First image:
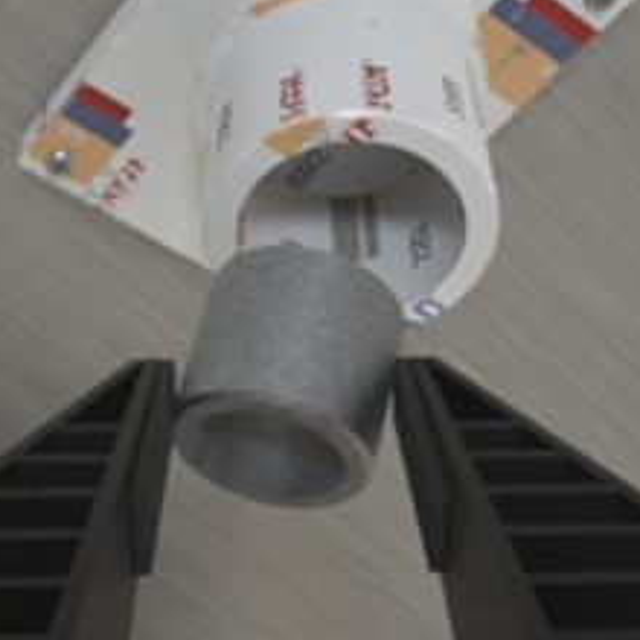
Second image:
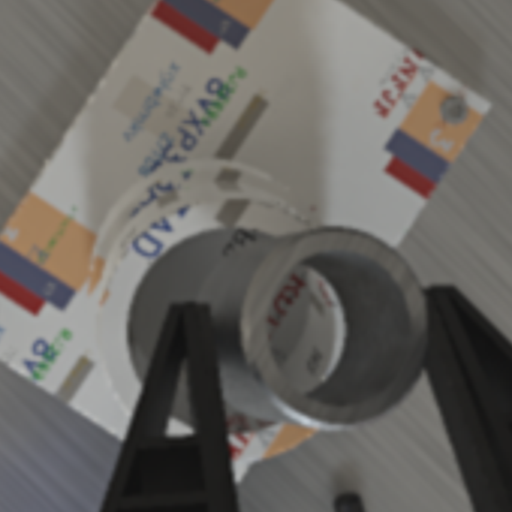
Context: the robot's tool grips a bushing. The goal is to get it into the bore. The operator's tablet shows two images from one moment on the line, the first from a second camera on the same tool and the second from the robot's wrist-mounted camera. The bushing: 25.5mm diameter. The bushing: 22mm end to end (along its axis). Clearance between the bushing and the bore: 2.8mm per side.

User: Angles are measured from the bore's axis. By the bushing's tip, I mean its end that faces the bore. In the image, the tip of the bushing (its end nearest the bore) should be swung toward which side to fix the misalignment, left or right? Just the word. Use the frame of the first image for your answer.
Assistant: left
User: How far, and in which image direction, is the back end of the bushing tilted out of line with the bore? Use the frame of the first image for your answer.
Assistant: 14° to the left
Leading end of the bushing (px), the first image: (308, 310)
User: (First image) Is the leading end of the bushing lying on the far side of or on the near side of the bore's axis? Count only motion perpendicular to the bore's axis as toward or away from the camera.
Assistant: Far side
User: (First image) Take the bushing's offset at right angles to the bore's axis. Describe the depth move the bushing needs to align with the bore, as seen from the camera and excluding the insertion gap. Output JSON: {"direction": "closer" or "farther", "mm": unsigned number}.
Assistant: {"direction": "closer", "mm": 2}
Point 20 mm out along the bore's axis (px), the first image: (358, 340)
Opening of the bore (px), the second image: (231, 331)
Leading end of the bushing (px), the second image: (280, 328)
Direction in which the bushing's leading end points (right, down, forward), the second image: [-0.26, 0.15, 0.95]
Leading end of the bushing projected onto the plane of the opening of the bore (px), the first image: (305, 249)
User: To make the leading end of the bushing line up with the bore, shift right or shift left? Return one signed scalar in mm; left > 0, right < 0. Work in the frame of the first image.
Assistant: -6
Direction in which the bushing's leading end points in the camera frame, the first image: [0.23, -0.80, 0.56]
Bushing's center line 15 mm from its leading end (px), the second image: (318, 327)
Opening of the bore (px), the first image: (351, 235)
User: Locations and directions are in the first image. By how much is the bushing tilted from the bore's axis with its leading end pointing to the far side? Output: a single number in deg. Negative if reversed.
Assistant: -9
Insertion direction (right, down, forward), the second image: [-0.03, -0.04, 1.00]
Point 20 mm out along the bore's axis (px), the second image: (243, 360)
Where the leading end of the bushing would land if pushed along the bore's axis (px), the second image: (270, 313)
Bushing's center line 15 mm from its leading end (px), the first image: (282, 405)
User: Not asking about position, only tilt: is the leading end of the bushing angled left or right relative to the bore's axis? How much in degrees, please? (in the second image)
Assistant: 13 deg left
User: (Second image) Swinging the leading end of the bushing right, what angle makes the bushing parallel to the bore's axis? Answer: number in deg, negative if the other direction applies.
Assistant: +13
